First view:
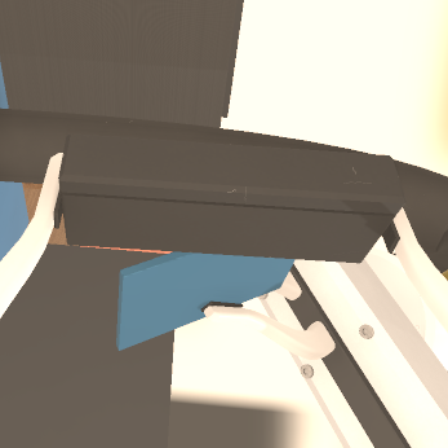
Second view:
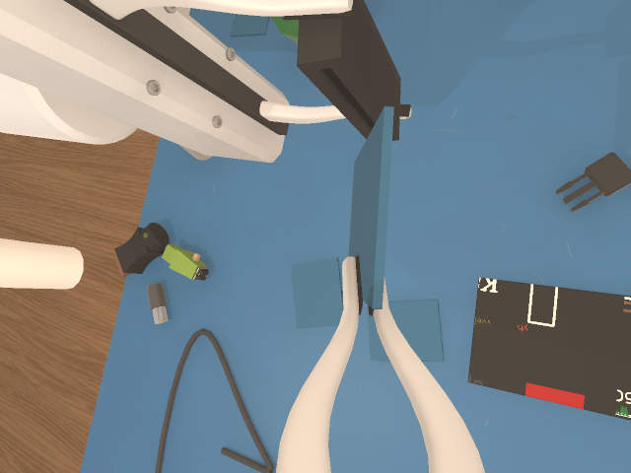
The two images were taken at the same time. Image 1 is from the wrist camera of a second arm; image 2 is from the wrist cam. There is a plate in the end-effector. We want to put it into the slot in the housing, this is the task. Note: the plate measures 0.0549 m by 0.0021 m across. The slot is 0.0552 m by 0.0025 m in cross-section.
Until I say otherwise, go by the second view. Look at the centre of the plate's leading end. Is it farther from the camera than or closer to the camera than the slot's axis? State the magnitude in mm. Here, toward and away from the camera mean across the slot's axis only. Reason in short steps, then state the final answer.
The second view: leading end at (369, 140), slot at (358, 110)
The first view: leading end at (227, 237), slot at (214, 231)
Let g be the gap along the axis, d the offset away from the second view's camera, and s the offset to the right in the second view
s ≈ 3.4 mm
In the second view it looks 8.1 mm out along the axis: 0.93 g + 0.36 d - 0.01 s = 8.1
In the first view it looks 3.3 mm across the axis (right is positive): -0.84 d - 0.54 s = 3.3
Solving: g = 11.1 mm, d = -6.1 mm
=> Closer, 6.1 mm

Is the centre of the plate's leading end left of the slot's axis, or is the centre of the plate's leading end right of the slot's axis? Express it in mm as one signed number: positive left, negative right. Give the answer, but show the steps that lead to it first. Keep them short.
Leading end at (369, 140), slot at (358, 110)
Gap along the axis ≈ 11.0 mm
Pushed straight in, it lands at (370, 102)
Its miss has a component of 11.7 px right
Scale that way ≈ 3.41 px/mm
Offset = 11.7 / 3.41 = 3.4 mm
=> -3.4

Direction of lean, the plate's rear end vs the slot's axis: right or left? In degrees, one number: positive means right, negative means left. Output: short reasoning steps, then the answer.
Leading end at (369, 140)
30 mm back along its center line: (363, 245)
If it were straight, that would be at (365, 245)
The difference has a component of 2.5 px left
At about 3.57 px/mm, that's 2.5 / 3.57 = 0.7 mm
Its rear end leans asin(0.7 / 30) = 1° that way, so its leading end points right
=> -1

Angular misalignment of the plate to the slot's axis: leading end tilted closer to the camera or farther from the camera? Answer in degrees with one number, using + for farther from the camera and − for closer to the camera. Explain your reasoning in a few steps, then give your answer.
If it were straight, the plate would be seen about 73° from end-on
It's seen about 74° from end-on
Its rear end leans 74 - 73 = 1° farther from the camera, so its leading end points closer to the camera
=> -1

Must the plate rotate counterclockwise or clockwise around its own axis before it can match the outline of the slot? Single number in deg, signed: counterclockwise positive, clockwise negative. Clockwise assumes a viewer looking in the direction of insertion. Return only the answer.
25
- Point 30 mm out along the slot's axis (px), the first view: (198, 289)
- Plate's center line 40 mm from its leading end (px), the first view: (204, 308)
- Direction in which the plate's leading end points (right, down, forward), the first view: [0.08, -0.67, -0.74]
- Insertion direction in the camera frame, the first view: [0.06, -0.65, -0.76]
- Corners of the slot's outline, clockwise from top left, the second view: (320, 70), (329, 69), (384, 137), (378, 138)
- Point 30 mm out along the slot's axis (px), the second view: (355, 209)
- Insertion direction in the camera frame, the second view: [0.04, -1.00, 0.06]
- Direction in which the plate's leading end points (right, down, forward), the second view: [0.07, -1.00, 0.04]
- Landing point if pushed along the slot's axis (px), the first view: (234, 212)

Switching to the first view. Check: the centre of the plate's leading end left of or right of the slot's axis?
Right

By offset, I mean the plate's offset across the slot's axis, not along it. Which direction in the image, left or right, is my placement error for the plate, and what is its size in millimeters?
Right, 3.2 mm
